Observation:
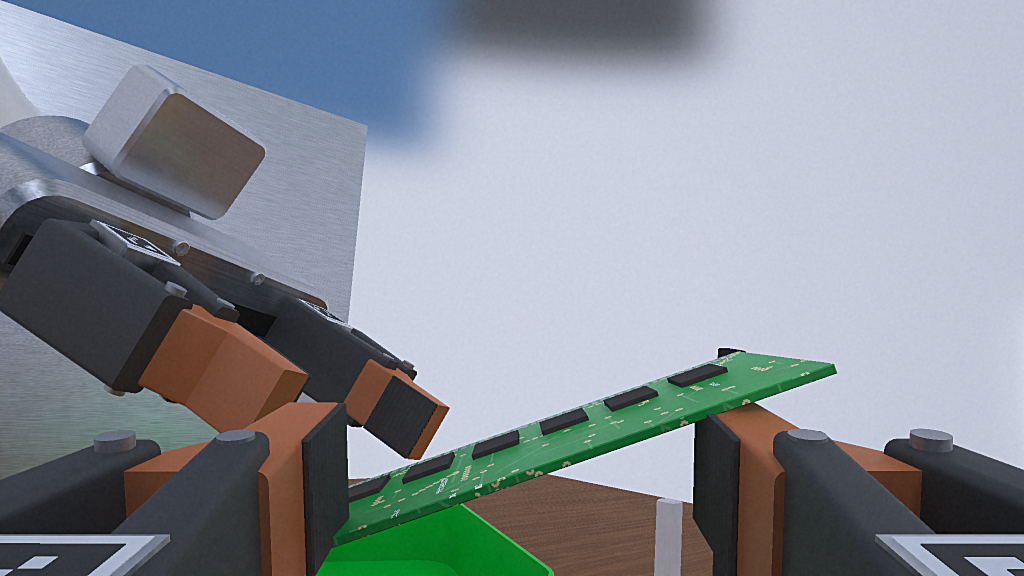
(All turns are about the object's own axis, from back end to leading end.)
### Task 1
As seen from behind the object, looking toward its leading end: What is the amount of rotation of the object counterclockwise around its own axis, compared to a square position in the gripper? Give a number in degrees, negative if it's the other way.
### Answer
19
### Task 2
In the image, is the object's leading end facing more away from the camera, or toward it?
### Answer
Away
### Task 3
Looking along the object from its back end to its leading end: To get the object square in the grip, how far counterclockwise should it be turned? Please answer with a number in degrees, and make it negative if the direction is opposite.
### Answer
-19
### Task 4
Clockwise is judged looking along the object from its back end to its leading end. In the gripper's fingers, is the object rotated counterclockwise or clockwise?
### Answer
Counterclockwise
